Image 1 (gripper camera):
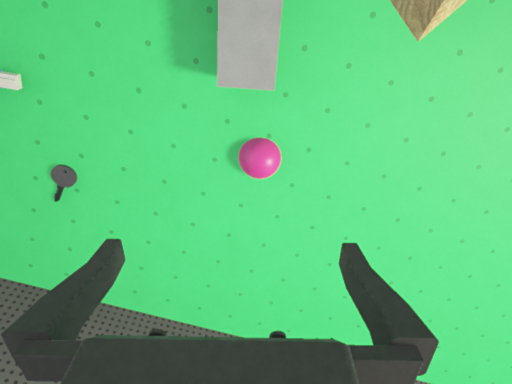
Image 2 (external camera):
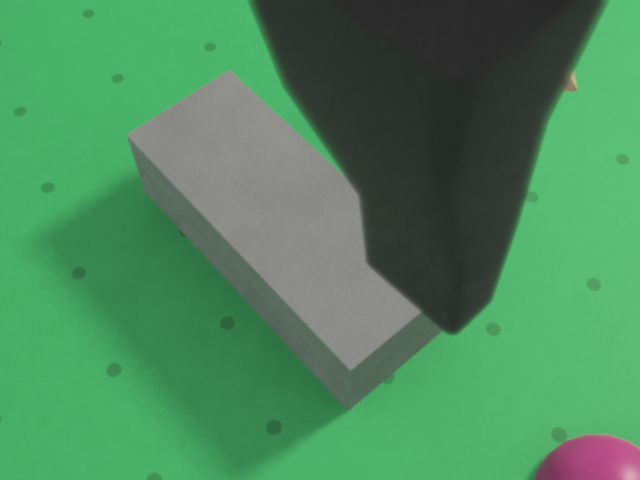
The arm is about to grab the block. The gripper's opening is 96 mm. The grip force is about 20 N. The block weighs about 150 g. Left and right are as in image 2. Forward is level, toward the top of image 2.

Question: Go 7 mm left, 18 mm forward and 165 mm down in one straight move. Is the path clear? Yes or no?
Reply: Yes
